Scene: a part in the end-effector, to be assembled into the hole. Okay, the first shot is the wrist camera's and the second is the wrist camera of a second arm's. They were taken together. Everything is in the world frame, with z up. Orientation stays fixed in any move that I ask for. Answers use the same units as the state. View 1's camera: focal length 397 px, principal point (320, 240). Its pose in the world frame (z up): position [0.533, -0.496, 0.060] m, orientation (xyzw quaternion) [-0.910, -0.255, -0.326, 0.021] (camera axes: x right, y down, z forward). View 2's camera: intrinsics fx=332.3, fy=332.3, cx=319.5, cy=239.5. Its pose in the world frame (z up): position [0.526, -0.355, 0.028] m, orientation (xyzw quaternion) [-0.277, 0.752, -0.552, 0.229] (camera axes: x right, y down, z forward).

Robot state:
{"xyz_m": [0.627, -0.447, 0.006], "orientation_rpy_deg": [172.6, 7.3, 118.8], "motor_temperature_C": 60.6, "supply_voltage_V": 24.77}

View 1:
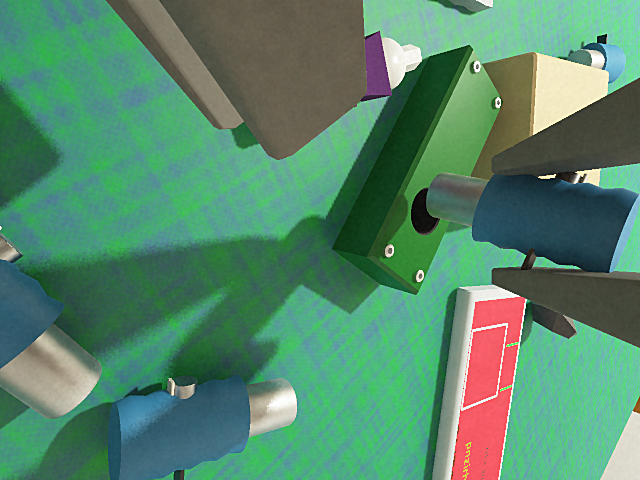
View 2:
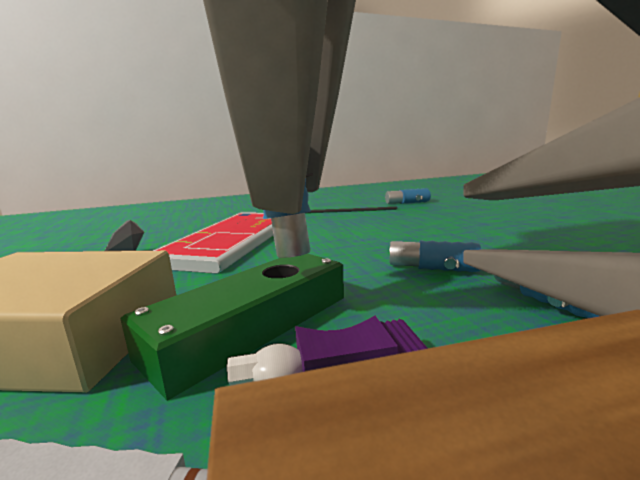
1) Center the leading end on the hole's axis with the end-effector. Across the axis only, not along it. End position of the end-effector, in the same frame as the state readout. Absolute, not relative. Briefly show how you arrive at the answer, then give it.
Now at [0.627, -0.447, 0.006]
Move by [0.010, -0.001, 0.000]
x: 0.627 + 0.010 = 0.637
y: -0.447 - 0.001 = -0.448
z: 0.006 + 0.000 = 0.006
Answer: [0.637, -0.448, 0.006]
